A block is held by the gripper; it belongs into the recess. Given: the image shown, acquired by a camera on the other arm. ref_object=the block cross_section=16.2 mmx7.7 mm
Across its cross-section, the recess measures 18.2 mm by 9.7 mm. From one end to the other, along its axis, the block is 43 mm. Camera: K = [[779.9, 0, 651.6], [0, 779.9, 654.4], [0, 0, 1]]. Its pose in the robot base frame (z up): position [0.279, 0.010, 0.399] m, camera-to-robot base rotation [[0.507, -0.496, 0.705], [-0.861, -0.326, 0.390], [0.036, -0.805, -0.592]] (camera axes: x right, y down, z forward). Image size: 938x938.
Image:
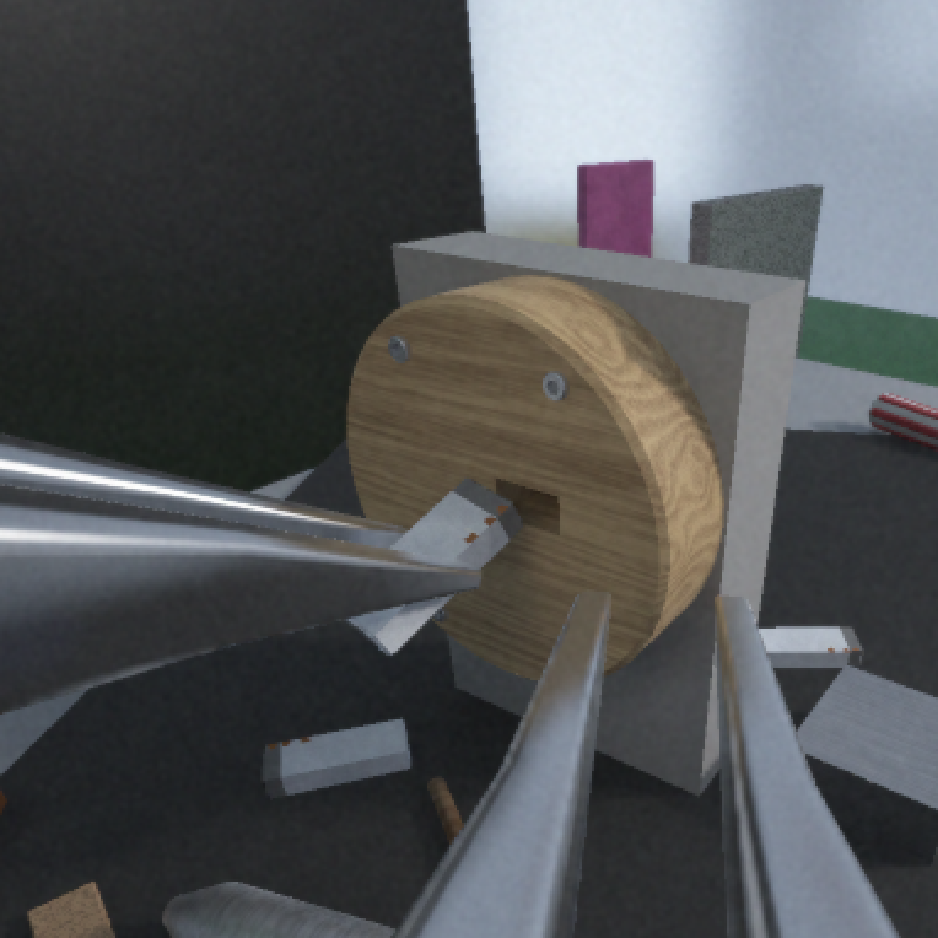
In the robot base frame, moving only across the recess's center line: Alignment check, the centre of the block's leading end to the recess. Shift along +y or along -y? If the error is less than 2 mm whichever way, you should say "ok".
-y
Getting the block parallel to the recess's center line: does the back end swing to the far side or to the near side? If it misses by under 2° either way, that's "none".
Near side
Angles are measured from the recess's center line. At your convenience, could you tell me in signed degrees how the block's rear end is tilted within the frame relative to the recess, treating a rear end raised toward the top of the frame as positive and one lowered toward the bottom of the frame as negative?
-13.0°
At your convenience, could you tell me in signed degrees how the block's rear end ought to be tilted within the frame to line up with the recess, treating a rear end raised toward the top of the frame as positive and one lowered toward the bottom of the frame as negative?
+13.0°
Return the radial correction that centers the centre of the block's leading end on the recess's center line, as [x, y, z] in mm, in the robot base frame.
[0.0, -6.6, -1.0]
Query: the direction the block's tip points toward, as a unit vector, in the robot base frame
[0.88, -0.20, 0.43]
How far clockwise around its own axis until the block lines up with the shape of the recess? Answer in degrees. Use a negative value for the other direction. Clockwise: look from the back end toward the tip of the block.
-1.6
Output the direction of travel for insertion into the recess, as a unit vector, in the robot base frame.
[1.00, 0.00, 0.00]
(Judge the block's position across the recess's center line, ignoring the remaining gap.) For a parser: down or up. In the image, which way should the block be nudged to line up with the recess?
down
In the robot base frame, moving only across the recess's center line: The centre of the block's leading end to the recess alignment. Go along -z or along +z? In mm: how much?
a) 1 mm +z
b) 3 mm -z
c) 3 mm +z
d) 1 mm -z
d
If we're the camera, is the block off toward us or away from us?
away from us
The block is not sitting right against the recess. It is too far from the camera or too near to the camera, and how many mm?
Too far from the camera, by 5 mm.
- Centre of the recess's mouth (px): (527, 506)
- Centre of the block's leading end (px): (497, 500)
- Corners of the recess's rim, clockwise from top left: (495, 477), (558, 496), (560, 535), (498, 515)
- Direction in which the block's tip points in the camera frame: [0.64, -0.71, 0.29]
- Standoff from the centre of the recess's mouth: 3 mm
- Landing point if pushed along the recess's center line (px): (505, 495)
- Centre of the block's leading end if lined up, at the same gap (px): (520, 510)
